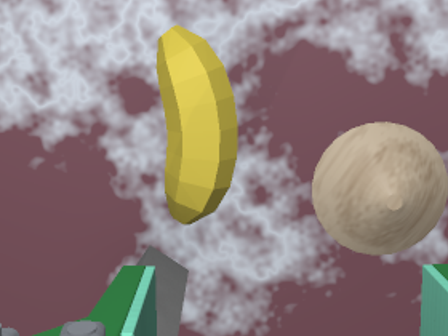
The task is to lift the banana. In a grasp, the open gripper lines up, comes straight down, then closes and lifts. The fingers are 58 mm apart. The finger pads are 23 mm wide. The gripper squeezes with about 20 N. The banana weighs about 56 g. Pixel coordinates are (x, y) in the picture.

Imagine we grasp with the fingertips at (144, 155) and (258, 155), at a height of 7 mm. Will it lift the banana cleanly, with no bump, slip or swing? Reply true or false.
true
